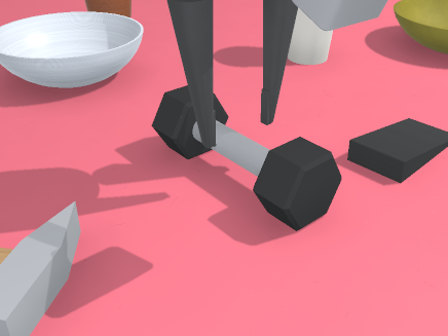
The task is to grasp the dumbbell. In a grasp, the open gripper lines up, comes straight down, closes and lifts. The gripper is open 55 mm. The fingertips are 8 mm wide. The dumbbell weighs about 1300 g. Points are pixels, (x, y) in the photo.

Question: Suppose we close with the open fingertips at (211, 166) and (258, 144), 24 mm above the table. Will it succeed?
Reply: Yes
